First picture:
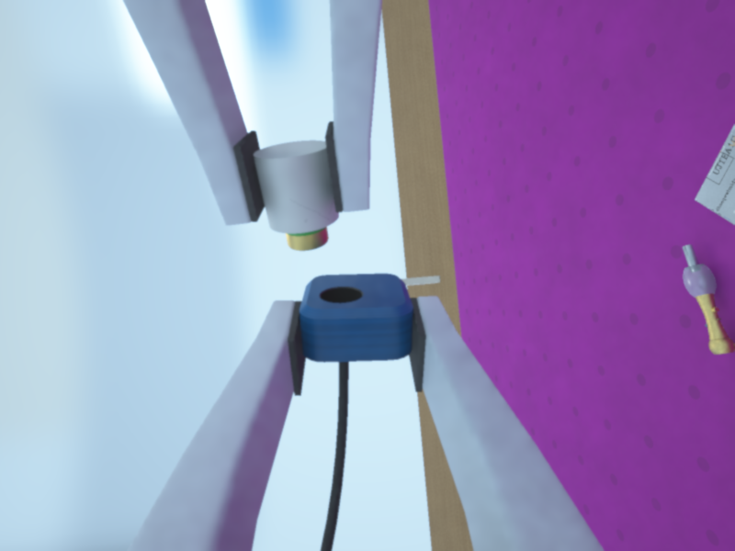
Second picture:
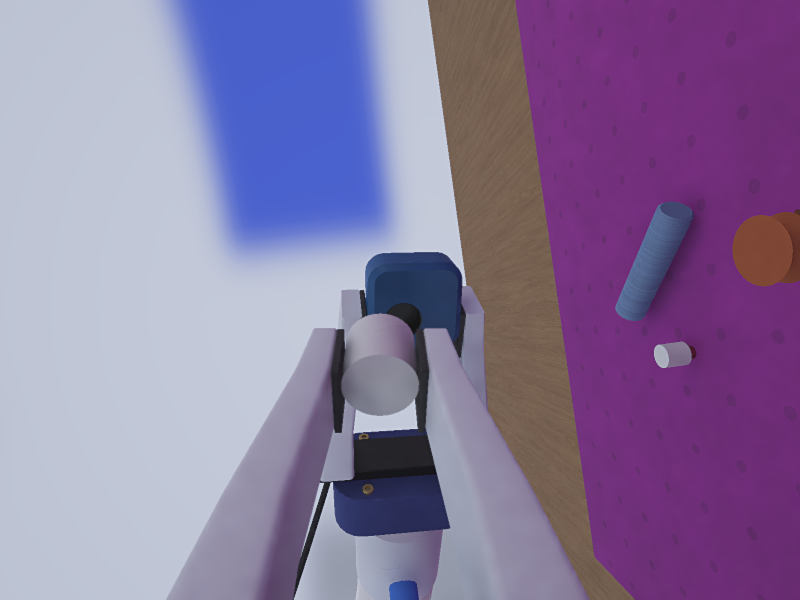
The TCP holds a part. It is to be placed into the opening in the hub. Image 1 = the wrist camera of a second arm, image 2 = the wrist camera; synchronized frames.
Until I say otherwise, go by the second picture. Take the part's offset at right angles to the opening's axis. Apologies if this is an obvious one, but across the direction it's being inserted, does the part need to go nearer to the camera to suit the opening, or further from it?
further

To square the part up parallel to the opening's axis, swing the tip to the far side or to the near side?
far side

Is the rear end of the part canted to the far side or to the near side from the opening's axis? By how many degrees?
far side, 7°

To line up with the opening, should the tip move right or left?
right

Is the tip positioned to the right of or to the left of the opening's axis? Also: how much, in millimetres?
left, 8.1 mm

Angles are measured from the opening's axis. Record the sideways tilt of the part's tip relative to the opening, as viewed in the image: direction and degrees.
Right, 7°

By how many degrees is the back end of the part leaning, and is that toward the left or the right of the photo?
7°, toward the left.

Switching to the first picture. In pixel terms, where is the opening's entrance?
(341, 294)

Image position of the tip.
(308, 242)

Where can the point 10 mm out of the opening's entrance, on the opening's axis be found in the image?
(340, 263)

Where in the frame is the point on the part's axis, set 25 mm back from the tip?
(293, 158)

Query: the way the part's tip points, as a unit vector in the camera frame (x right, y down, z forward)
[0.10, 0.87, 0.48]

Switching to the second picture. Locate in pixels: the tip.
(380, 329)

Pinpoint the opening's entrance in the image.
(403, 320)

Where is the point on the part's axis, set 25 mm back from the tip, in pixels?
(380, 380)

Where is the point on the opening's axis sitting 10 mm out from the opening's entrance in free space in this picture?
(407, 332)

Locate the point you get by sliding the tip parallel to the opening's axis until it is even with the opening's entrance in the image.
(376, 311)

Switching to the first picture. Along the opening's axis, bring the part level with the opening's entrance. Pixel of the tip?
(311, 290)
